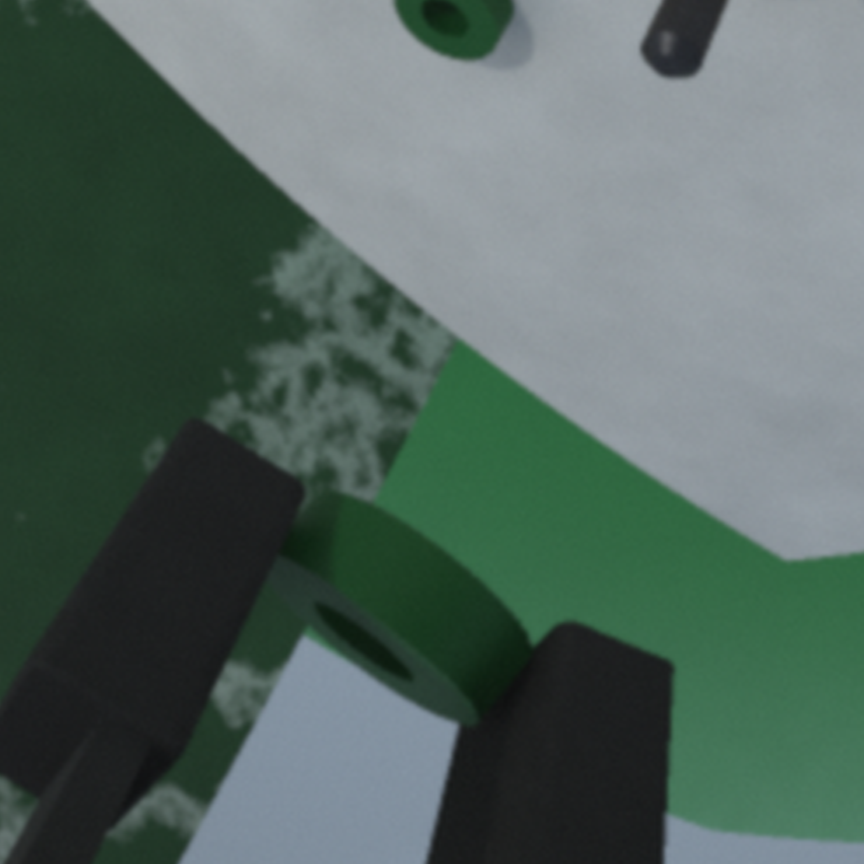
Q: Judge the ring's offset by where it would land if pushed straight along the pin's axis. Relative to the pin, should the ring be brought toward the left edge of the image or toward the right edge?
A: It should be brought toward the right edge.
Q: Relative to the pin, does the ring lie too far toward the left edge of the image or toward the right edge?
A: It lies too far toward the left edge.
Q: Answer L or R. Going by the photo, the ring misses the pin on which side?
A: L
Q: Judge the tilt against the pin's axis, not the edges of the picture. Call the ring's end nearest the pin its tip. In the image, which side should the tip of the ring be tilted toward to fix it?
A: Left
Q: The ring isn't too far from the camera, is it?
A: Yes, it is.
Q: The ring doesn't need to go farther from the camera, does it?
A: No, it doesn't.
